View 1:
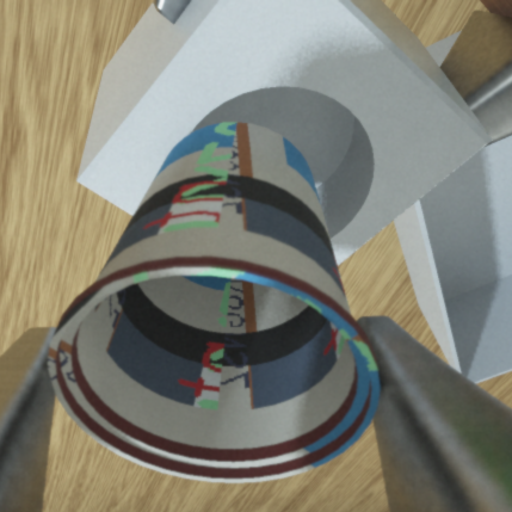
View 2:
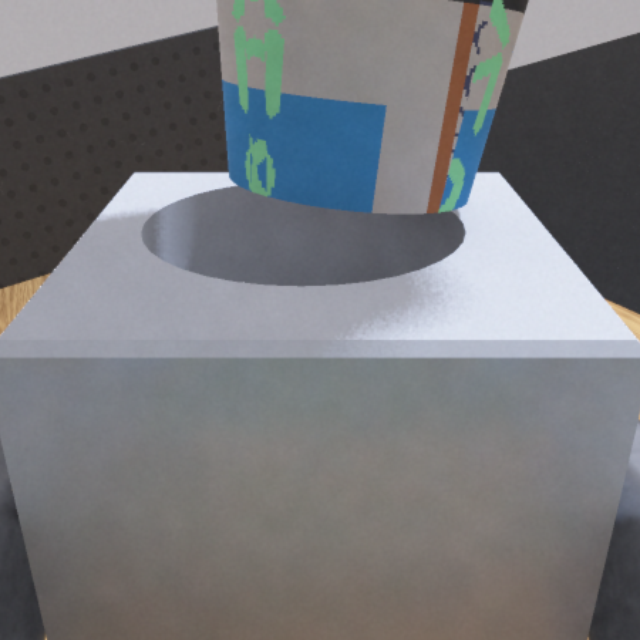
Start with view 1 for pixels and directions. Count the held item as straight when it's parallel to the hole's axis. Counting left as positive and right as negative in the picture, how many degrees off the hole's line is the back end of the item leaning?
7°

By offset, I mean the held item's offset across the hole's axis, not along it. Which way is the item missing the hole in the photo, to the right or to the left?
It's missing it to the left.

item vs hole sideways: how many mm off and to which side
7 mm, left
